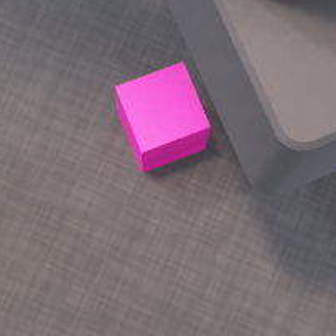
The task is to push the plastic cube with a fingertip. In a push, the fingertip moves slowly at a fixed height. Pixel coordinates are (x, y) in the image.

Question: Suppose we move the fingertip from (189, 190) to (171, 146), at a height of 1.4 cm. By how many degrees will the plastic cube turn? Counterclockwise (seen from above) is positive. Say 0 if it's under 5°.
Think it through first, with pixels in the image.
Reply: In the image, it goes mostly up.
The center of mass is at (161, 119).
The push's line passes through the center of mass.
Pushing up, through the center of mass, slides it with almost no turn.
Answer: 0
